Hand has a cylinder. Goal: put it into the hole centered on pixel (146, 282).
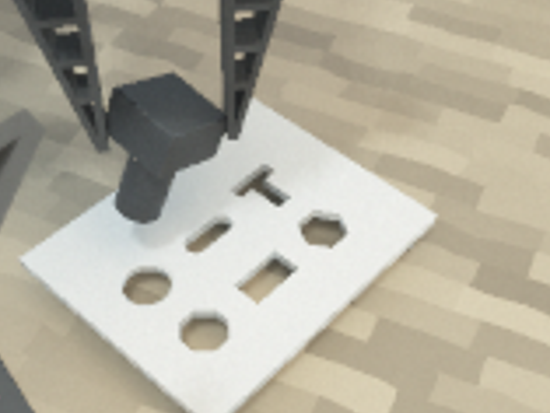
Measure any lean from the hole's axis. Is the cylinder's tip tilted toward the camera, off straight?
Yes.
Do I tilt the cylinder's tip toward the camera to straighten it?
No.
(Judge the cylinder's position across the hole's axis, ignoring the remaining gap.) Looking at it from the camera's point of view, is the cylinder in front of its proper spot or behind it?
behind
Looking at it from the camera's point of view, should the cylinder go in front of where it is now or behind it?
front
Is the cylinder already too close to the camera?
No
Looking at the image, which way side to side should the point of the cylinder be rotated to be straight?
Right
